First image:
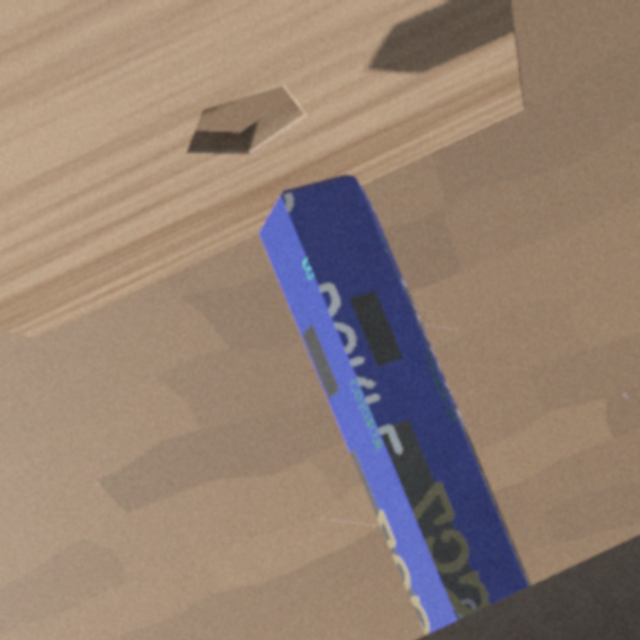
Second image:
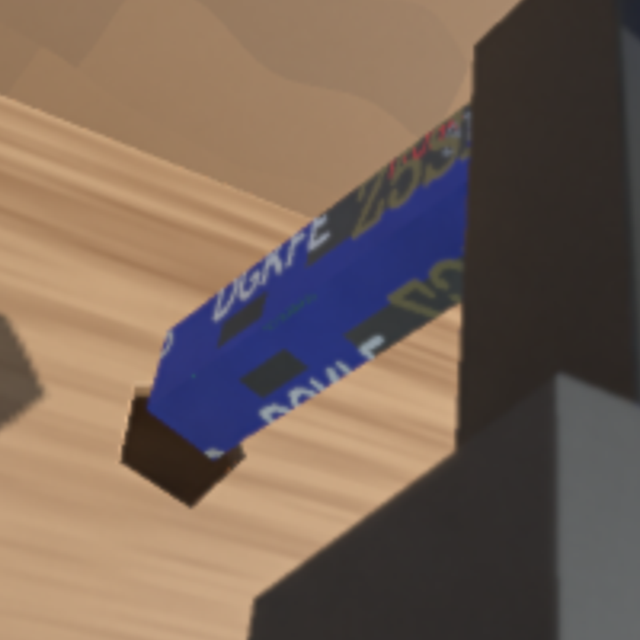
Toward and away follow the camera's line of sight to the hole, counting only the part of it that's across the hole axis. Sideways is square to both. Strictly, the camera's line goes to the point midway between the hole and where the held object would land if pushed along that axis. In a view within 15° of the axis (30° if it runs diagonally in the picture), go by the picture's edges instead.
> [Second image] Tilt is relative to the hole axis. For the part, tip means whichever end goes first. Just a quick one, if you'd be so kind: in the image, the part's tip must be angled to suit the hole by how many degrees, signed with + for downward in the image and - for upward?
+4°
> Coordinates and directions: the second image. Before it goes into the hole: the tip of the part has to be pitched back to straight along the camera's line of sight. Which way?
Toward the lens
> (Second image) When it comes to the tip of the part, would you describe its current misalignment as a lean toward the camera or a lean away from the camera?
Away
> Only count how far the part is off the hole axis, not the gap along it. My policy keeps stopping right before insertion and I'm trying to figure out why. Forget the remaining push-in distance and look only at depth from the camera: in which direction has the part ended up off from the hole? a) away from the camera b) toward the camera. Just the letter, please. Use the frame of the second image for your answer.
b
